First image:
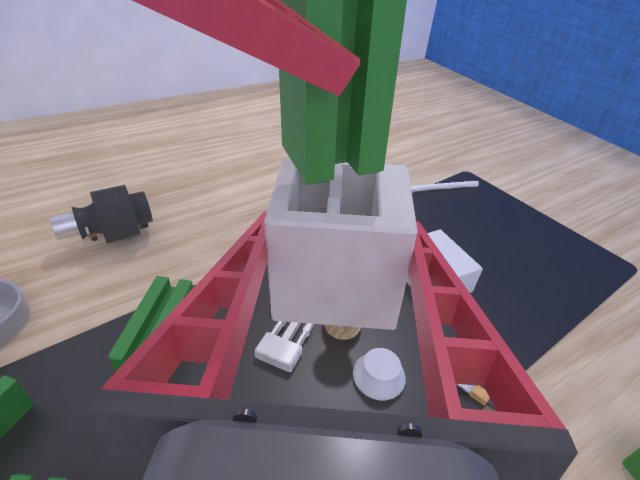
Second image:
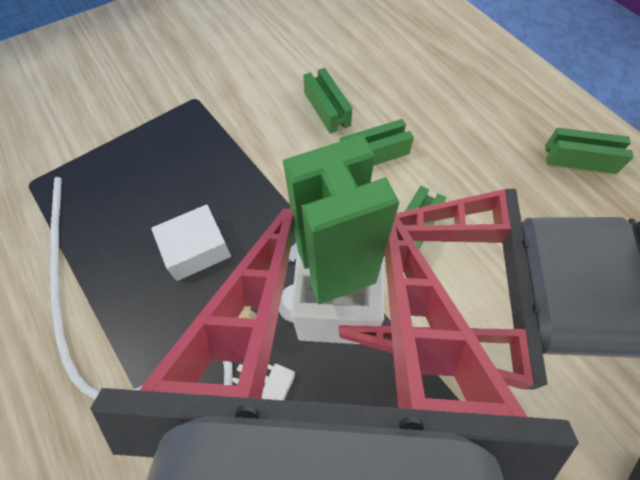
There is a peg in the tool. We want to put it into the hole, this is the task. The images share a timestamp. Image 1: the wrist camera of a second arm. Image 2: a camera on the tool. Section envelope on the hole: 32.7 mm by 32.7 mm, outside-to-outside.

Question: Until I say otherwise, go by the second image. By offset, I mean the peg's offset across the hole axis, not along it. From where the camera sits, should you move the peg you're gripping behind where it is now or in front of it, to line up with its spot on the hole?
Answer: Behind
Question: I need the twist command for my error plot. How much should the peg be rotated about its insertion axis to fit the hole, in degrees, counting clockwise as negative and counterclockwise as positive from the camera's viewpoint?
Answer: -25°
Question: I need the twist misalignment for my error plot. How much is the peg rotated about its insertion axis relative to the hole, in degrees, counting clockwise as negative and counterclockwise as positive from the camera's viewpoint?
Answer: 25°
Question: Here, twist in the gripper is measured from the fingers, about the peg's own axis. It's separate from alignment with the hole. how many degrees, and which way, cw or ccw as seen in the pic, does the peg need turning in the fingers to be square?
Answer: 25° cw
